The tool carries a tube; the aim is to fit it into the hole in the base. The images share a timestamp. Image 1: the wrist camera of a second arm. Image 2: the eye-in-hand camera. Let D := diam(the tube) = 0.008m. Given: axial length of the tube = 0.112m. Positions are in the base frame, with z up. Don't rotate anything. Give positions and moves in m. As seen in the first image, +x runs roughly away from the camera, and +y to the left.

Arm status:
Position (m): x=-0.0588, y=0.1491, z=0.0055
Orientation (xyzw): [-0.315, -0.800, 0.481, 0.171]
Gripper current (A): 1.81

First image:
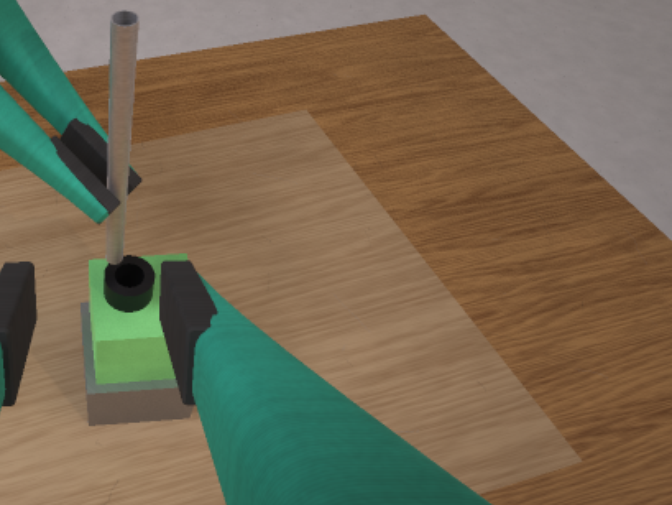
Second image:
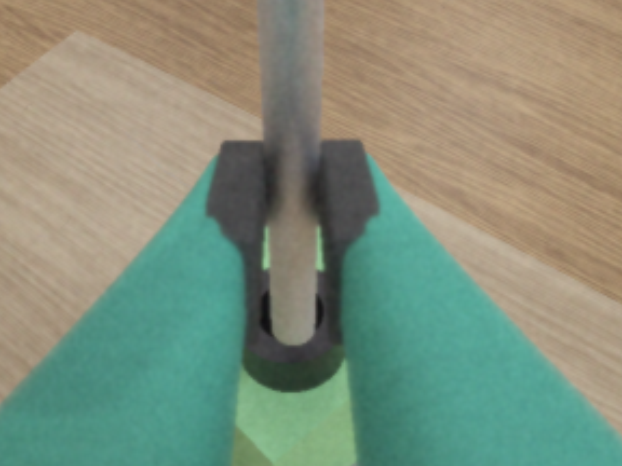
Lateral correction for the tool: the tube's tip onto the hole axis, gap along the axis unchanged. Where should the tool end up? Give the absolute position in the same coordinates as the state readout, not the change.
x=-0.0637, y=0.1423, z=0.0055

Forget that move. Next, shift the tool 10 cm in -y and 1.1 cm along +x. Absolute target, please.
x=-0.0478, y=0.0491, z=0.0055
